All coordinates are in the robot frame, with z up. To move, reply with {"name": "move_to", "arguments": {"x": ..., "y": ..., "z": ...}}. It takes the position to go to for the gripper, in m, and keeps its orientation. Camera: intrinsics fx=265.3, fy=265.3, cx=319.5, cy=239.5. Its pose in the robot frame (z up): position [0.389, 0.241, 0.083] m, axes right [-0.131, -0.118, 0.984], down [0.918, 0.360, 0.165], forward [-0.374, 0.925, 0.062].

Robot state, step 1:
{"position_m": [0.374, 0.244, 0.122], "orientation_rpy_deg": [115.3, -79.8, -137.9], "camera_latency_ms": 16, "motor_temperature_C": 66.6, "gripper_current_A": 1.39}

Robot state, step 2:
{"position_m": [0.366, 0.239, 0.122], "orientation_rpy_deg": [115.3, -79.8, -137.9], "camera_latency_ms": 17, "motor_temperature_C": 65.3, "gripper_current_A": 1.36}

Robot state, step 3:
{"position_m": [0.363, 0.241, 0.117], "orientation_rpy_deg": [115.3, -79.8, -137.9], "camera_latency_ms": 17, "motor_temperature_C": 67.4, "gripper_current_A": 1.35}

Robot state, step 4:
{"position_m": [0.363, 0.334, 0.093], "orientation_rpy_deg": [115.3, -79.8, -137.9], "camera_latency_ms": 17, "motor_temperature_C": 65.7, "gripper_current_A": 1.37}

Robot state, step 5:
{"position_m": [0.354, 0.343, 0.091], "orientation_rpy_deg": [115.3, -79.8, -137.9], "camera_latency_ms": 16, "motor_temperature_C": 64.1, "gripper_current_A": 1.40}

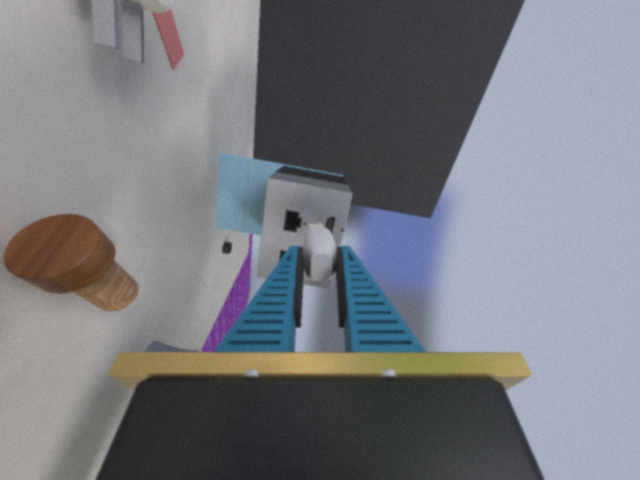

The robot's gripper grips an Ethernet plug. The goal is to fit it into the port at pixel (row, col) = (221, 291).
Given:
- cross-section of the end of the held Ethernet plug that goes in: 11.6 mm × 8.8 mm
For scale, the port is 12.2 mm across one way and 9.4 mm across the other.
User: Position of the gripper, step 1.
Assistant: [0.374, 0.244, 0.122]

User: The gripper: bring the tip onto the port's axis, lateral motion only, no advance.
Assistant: {"name": "move_to", "arguments": {"x": 0.358, "y": 0.347, "z": 0.076}}
